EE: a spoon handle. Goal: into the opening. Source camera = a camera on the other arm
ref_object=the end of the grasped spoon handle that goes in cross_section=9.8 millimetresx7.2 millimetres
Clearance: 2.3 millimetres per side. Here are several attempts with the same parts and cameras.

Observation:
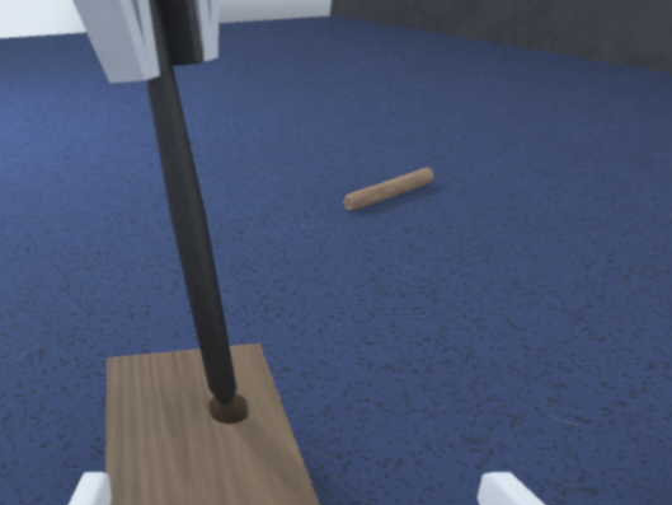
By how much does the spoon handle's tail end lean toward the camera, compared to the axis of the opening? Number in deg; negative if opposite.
-3

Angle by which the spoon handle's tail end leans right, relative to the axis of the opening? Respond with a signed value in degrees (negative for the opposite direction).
-9

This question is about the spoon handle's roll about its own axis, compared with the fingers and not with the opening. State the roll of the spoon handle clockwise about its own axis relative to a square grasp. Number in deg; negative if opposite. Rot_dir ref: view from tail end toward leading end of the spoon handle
+17

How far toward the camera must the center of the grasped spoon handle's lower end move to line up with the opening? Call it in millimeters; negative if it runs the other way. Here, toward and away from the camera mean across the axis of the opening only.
+1

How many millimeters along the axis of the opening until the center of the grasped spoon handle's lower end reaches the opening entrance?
3 mm

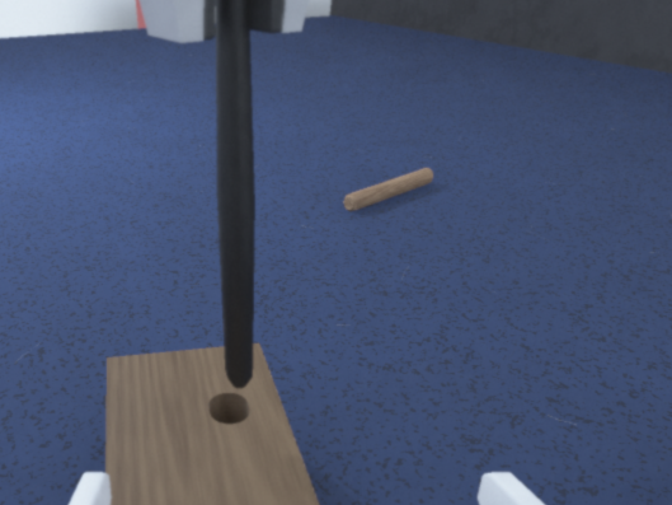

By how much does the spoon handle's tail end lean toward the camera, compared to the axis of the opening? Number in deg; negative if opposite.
+10

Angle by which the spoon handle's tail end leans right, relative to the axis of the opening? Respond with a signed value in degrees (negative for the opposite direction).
-1

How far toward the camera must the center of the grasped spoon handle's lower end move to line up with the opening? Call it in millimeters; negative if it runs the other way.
-2

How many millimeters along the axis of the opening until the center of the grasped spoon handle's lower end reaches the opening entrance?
12 mm

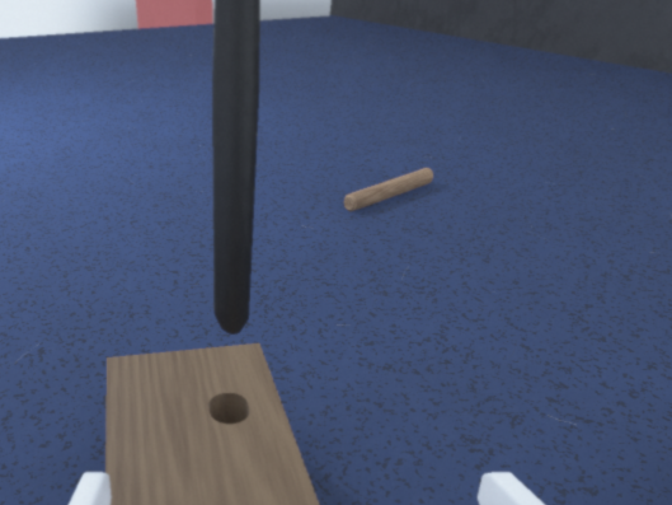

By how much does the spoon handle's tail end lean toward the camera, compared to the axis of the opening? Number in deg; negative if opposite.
+2

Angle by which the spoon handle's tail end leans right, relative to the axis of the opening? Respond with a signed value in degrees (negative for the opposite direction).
+1

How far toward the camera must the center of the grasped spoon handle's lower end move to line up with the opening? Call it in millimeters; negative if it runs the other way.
-2

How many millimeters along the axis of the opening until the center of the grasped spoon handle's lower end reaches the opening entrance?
28 mm

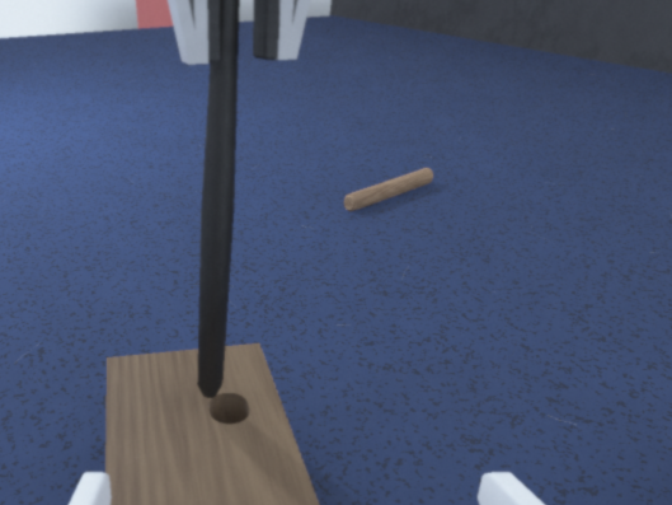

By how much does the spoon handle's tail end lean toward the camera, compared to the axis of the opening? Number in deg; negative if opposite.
+1

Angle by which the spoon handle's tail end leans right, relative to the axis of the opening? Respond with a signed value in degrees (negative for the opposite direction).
+3

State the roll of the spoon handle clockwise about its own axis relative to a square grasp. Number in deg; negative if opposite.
+18

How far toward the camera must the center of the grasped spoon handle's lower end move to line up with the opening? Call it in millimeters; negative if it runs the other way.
+2

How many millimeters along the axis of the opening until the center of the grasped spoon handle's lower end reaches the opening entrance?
4 mm
